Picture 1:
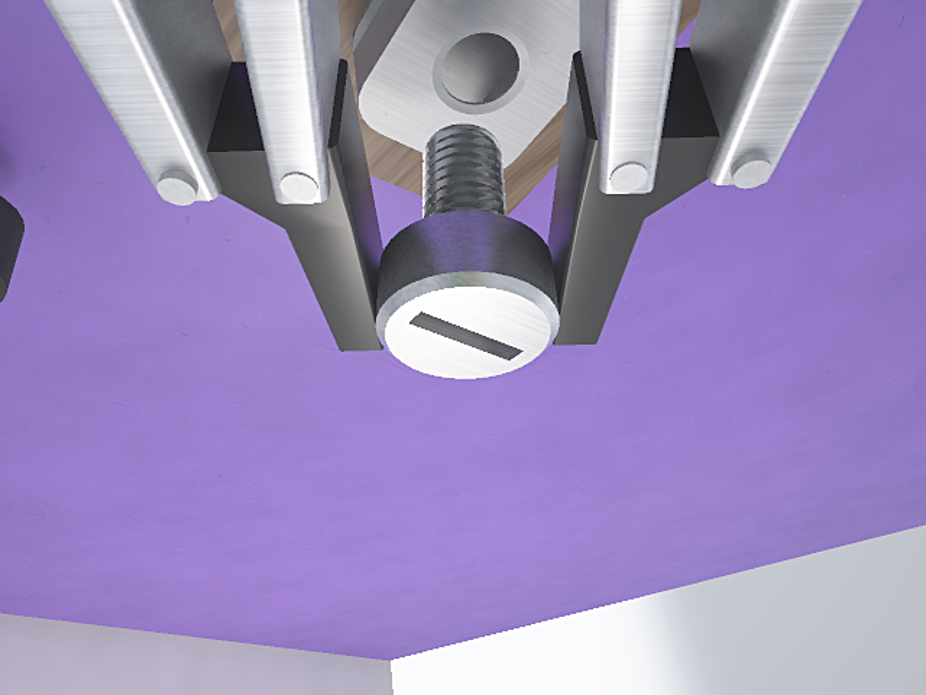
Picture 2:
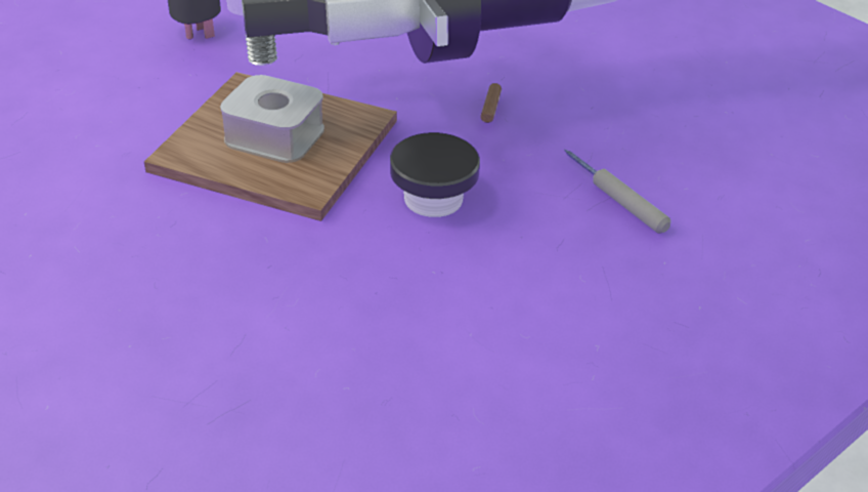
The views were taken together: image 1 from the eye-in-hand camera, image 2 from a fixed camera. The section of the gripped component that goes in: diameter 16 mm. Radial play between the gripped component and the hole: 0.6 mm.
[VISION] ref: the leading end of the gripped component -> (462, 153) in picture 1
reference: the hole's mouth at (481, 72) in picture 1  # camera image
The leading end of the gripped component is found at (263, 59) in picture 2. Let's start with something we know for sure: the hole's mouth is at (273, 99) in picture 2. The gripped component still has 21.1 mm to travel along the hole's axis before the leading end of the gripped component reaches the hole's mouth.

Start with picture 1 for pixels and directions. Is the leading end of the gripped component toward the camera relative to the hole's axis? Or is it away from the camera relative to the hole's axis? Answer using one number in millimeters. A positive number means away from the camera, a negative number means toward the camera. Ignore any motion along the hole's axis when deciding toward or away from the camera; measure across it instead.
1.6
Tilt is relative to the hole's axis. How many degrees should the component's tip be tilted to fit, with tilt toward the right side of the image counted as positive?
-8°
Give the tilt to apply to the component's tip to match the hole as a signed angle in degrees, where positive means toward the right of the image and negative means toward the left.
-8°
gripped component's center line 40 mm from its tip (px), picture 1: (467, 316)
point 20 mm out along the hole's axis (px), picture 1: (497, 133)
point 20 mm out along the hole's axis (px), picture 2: (270, 67)
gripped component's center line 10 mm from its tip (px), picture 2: (261, 42)
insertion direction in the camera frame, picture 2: [-0.03, 0.76, 0.65]
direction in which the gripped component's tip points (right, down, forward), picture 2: [0.01, 0.83, 0.55]
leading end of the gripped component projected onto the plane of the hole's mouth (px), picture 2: (265, 93)
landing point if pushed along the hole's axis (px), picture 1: (448, 89)
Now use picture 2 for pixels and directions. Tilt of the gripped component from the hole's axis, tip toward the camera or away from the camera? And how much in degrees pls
toward, 7°
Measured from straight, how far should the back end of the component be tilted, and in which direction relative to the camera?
7°, toward the camera
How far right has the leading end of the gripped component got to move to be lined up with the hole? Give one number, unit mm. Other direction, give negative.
3.8
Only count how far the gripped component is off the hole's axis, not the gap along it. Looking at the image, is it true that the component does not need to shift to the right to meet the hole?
No
